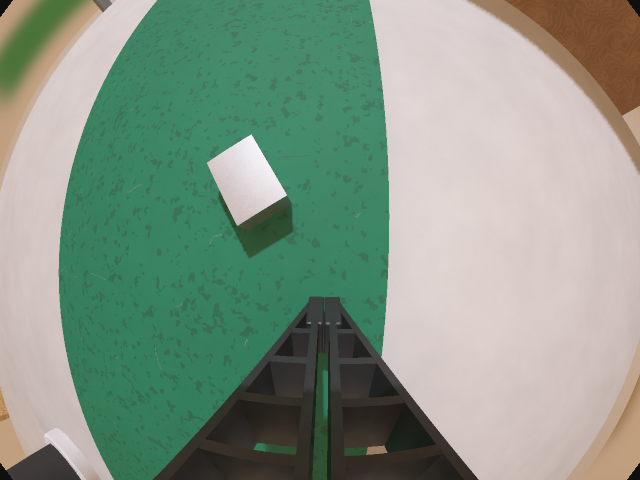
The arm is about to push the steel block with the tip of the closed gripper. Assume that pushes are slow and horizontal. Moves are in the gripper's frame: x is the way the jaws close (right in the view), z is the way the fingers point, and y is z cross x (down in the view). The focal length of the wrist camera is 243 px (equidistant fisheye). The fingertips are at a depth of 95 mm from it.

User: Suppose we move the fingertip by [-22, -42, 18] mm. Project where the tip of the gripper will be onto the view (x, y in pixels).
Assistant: [274, 199]

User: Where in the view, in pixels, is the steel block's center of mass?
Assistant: [249, 182]

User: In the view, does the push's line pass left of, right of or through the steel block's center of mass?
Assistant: Right of it

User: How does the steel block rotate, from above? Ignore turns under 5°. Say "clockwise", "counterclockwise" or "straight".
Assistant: counterclockwise
